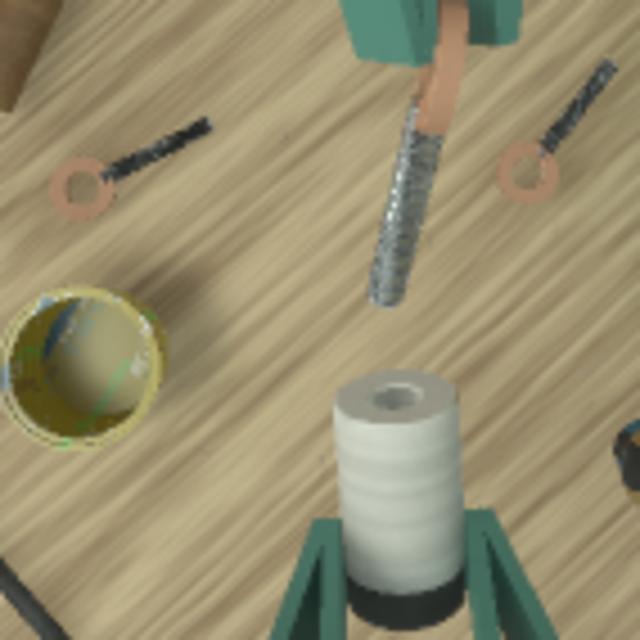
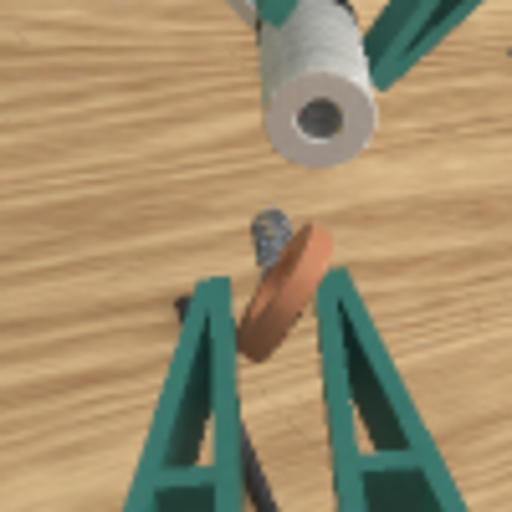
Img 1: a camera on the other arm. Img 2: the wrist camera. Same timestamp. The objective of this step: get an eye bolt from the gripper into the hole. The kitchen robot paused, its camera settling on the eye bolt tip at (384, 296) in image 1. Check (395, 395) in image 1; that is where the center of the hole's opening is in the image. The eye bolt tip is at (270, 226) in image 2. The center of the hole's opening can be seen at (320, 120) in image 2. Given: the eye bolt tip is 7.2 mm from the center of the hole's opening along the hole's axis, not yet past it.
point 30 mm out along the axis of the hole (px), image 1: (381, 153)
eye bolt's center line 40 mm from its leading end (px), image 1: (449, 26)
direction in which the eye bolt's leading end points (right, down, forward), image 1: [-0.19, 0.81, 0.55]
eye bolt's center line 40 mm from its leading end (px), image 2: (286, 304)
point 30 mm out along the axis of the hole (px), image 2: (340, 258)
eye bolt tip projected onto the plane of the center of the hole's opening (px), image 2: (268, 195)
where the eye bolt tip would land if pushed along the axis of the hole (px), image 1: (387, 349)
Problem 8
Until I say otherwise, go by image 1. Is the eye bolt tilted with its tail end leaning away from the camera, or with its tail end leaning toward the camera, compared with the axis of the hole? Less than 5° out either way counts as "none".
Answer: toward
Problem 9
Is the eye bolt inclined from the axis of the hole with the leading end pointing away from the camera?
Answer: yes
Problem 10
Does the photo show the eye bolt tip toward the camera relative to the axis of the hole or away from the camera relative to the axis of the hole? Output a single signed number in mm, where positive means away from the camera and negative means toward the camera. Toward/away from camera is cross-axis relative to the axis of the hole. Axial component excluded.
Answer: +13.0
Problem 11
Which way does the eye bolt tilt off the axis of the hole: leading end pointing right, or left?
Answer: left
